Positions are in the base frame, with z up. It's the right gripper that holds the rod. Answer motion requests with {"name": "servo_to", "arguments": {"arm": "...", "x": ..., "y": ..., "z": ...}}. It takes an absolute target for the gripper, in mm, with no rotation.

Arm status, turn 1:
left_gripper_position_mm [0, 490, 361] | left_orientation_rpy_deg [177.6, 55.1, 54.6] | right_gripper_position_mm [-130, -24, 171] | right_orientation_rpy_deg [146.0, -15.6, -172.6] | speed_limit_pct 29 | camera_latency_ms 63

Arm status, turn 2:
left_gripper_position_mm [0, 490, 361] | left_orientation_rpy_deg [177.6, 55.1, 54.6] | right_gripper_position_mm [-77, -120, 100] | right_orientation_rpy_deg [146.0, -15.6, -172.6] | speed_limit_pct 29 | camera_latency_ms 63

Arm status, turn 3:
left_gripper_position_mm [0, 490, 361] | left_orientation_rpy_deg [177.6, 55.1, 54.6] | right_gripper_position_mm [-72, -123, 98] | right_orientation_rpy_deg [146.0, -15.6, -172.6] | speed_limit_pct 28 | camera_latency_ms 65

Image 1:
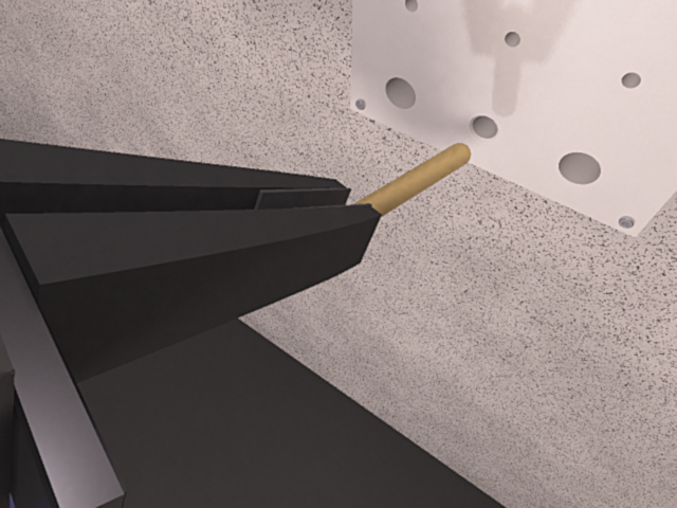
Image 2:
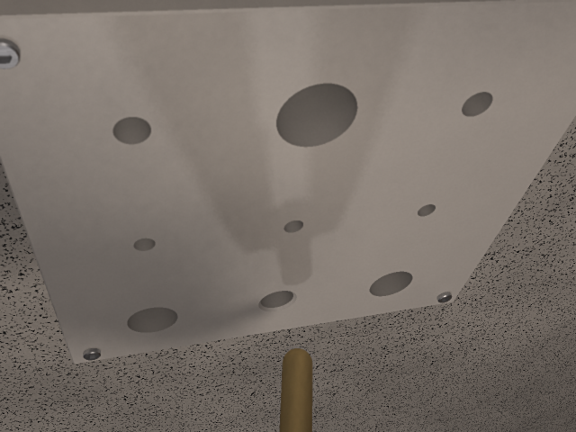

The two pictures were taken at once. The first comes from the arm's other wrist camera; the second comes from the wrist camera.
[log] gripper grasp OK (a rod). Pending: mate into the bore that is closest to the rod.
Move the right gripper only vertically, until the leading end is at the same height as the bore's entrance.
{"name": "servo_to", "arguments": {"arm": "right", "x": -72, "y": -123, "z": 81}}
